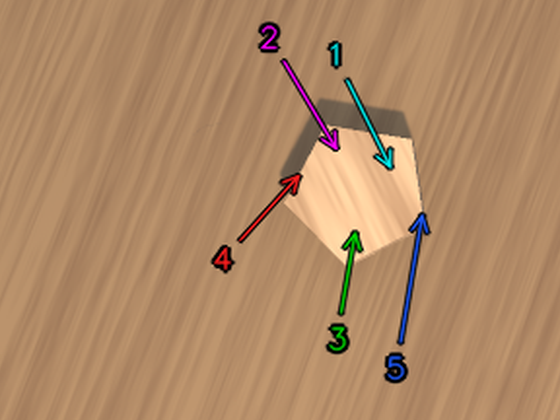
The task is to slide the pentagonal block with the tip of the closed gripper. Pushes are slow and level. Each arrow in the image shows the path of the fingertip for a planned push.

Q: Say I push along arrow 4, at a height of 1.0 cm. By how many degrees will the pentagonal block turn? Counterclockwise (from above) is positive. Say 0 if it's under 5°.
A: -22
